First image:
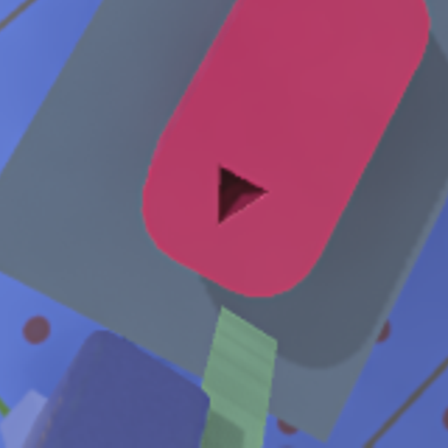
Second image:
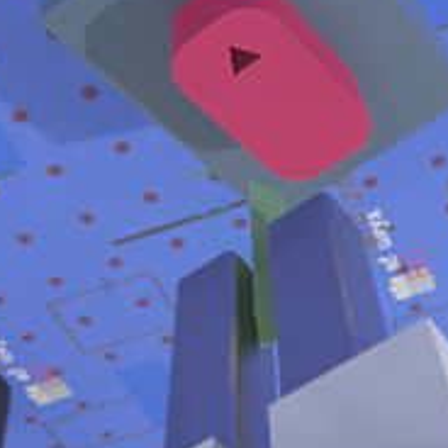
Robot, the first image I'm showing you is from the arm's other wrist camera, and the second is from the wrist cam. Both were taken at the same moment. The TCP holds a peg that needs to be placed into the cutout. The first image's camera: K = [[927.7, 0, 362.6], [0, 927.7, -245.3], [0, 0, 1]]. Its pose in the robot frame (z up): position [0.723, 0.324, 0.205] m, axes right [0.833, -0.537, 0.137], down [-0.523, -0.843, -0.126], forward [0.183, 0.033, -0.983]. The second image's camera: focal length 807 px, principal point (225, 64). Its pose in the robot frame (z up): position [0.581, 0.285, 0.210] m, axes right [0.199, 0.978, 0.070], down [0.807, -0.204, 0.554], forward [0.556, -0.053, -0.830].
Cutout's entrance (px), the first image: (235, 194)
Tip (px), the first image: (239, 339)
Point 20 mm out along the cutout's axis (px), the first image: (235, 240)
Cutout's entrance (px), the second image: (242, 59)
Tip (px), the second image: (261, 194)
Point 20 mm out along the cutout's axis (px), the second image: (249, 107)
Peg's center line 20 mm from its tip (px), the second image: (265, 254)
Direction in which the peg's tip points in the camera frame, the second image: [0.00, -0.40, 0.92]
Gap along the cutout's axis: 49.3 mm
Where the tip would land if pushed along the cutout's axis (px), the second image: (240, 60)
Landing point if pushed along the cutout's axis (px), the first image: (237, 195)
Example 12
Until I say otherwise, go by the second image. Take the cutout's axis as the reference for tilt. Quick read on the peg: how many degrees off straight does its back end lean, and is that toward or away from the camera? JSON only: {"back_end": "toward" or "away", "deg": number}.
{"back_end": "toward", "deg": 10.4}
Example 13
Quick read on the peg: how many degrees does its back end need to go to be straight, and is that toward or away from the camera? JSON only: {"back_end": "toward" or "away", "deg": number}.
{"back_end": "away", "deg": 10.4}
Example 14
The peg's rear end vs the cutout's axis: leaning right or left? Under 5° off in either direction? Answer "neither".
neither
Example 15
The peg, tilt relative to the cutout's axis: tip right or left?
Right
